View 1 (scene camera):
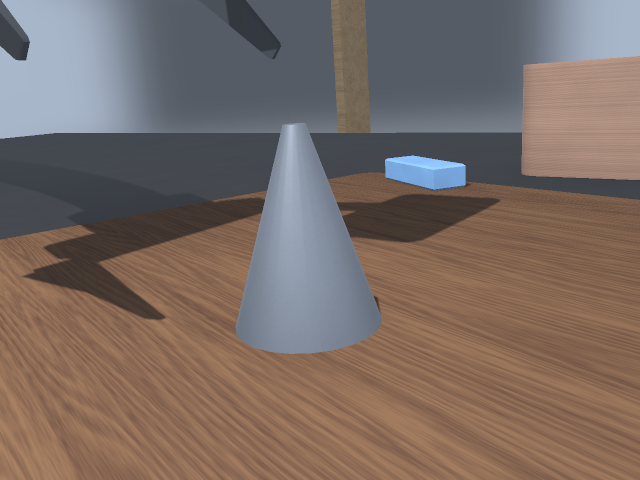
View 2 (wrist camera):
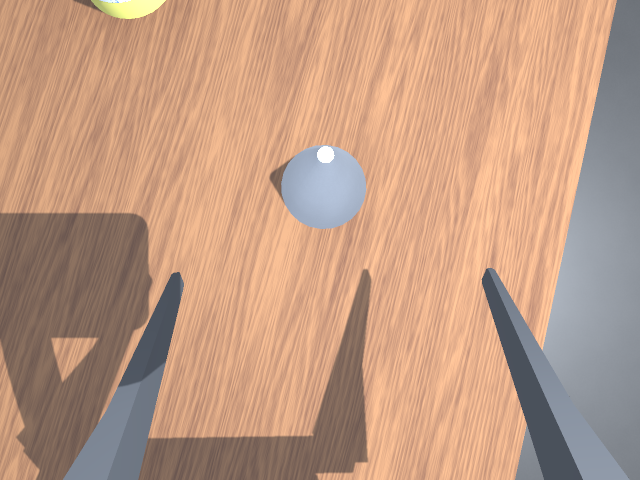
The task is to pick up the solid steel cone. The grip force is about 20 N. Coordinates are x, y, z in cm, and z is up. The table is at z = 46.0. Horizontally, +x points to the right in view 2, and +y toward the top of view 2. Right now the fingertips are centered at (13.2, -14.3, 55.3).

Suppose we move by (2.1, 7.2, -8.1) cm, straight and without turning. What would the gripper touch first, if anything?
Nothing
